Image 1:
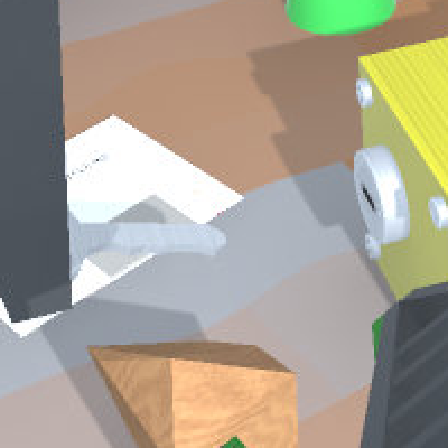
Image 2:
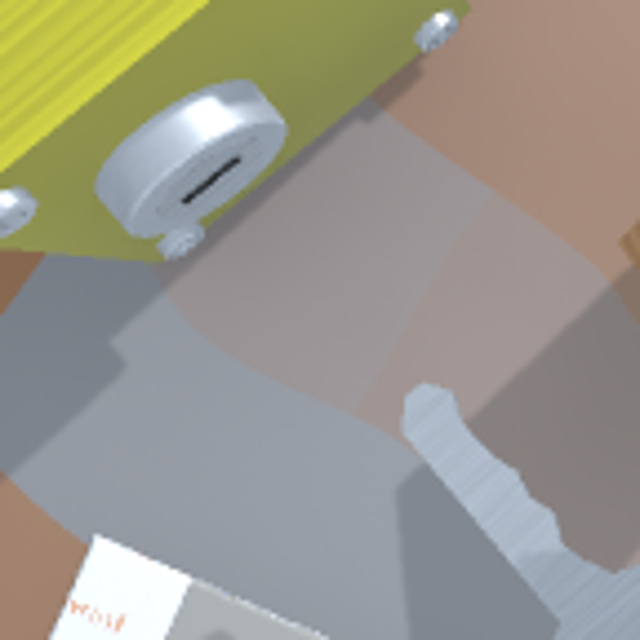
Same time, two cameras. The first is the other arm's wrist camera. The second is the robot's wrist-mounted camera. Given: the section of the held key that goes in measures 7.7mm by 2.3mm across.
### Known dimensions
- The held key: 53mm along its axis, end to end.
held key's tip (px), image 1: [223, 241]
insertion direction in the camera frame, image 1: [0.95, -0.21, 0.24]
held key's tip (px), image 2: [416, 392]
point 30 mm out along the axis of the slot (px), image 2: [386, 392]
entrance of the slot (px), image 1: [368, 197]
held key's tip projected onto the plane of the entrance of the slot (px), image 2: [228, 164]
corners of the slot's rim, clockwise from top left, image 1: [361, 181], [374, 204], [375, 214], [362, 191]
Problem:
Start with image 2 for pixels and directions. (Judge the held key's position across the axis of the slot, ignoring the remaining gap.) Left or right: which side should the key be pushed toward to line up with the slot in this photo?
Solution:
left
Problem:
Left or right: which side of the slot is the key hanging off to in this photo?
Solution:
right
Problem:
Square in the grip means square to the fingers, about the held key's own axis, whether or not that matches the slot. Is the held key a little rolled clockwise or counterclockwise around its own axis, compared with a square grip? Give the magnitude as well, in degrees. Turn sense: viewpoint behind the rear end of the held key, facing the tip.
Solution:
clockwise, 11 degrees
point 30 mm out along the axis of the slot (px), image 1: [230, 232]
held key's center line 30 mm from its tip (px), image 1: [81, 241]
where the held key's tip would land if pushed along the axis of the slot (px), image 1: [372, 203]
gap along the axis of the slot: 32.1 mm
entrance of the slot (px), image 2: [211, 180]
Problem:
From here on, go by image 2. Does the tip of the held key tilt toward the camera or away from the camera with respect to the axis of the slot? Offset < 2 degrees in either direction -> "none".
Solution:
away
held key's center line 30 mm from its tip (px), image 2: [592, 599]
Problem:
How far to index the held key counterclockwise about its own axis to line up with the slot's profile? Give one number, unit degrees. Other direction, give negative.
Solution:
12
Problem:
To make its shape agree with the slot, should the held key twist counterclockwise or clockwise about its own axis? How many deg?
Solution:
counterclockwise, 12 degrees
